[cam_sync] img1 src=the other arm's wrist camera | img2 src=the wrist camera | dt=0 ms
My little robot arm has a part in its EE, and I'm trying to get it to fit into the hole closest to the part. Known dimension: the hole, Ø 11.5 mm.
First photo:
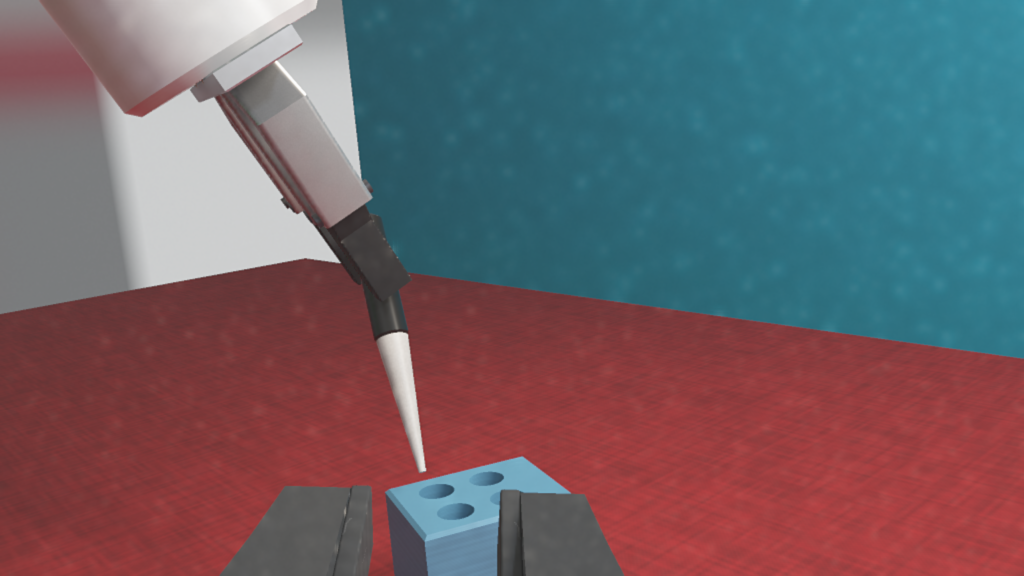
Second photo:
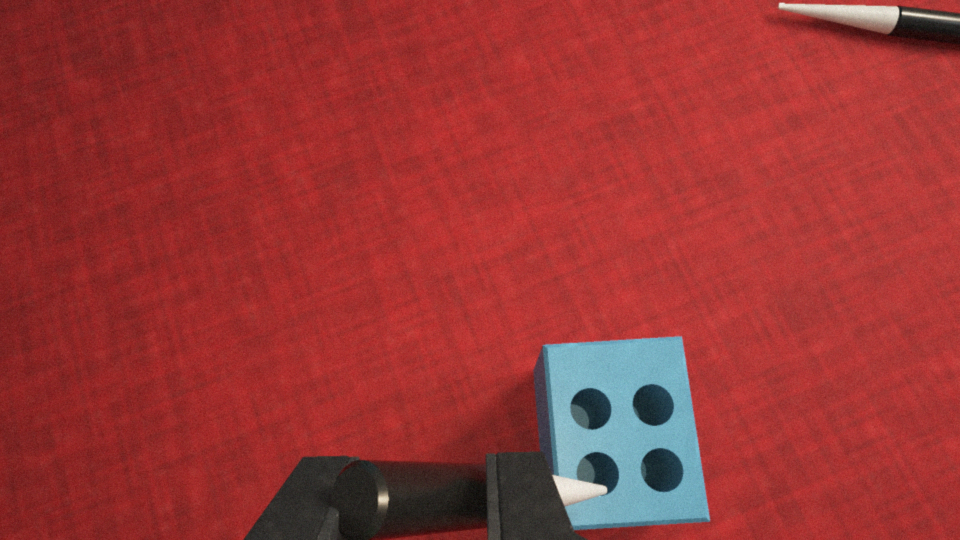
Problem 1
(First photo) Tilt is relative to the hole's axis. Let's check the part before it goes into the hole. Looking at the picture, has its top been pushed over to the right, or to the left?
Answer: Left

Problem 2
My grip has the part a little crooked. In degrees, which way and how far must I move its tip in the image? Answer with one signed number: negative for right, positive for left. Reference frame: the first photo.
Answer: 7°

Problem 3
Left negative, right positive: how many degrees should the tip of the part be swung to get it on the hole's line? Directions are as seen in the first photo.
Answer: -7°

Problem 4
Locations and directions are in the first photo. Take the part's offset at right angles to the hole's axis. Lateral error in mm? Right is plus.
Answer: -4 mm

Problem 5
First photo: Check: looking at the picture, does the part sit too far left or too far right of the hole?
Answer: Too far left

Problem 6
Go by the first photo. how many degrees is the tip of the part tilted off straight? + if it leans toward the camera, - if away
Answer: +32°

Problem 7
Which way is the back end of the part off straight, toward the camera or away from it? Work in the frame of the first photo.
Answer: Away from the camera, by 32°.

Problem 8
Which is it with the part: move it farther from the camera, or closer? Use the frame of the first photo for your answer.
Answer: Move it farther from the camera, 1 mm.

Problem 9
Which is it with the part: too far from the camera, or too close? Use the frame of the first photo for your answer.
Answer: Too close to the camera, 1 mm.
